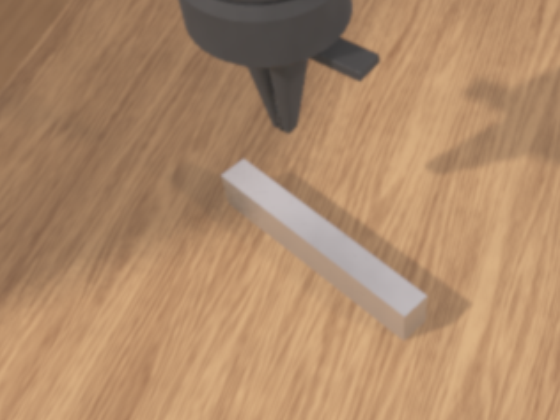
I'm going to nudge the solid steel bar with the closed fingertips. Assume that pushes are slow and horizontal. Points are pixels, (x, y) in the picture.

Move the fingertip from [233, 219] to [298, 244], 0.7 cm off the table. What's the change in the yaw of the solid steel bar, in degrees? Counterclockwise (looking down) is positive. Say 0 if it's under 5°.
-10
